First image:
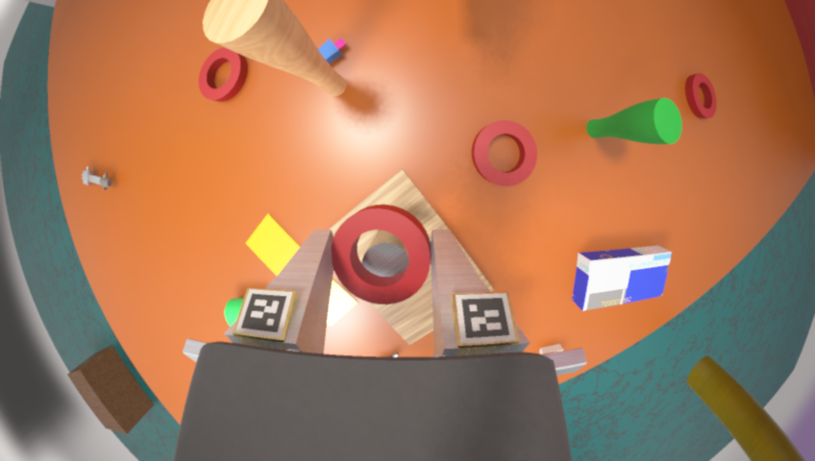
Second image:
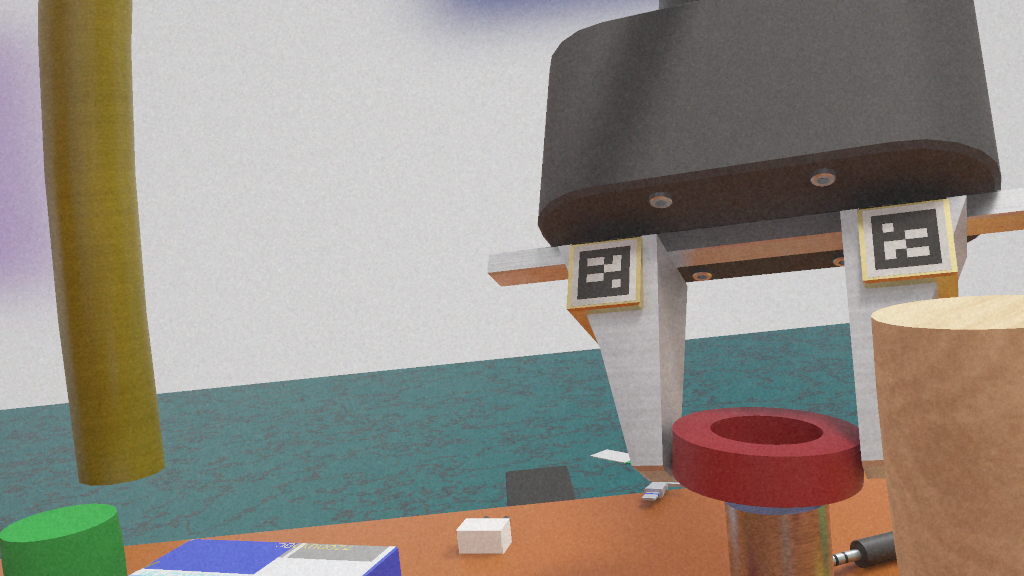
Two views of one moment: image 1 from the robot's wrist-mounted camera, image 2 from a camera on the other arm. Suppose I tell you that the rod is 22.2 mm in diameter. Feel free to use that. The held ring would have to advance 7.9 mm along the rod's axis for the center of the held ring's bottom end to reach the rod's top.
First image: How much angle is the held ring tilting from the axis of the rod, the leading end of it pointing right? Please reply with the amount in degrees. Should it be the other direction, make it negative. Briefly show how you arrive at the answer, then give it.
Leading end at (384, 251)
10 mm back along its center line: (378, 259)
If it were straight, that would be at (380, 259)
The difference has a component of 1.8 px left
At about 2.67 px/mm, that's 1.8 / 2.67 = 0.7 mm
Its tail end leans asin(0.7 / 10) = 4° that way, so its leading end points right
Final answer: 4

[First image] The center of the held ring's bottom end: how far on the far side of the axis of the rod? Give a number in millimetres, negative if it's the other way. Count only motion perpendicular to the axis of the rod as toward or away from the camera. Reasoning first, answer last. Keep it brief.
The first image: leading end at (384, 251), rod at (386, 266)
The second image: leading end at (765, 476), rod at (775, 497)
Let g be the gap along the axis, d the offset away from the first image's camera, and s the offset to the right in the first image
s ≈ -3.0 mm
In the first image it looks -5.8 mm out along the axis: 0.37 g + 0.93 d + 0.03 s = -5.8
In the second image it looks 4.3 mm out along the axis: 0.95 g + 0.29 d + 0.15 s = 4.3
Solving: g = 7.8 mm, d = -9.3 mm
Final answer: -9.3

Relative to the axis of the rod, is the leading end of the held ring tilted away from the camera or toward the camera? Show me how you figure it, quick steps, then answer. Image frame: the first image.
If it were straight, the held ring would be seen about 19° from end-on
It's seen about 22° from end-on
Its tail end leans 22 - 19 = 3° away from the camera, so its leading end points toward the camera
Final answer: toward
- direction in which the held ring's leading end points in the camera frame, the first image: [0.12, -0.25, 0.96]
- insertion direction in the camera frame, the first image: [0.04, -0.24, 0.97]
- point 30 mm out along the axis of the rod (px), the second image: (765, 363)
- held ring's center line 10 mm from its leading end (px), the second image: (765, 430)
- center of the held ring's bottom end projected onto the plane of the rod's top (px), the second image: (768, 512)
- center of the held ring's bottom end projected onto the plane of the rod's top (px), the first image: (386, 245)
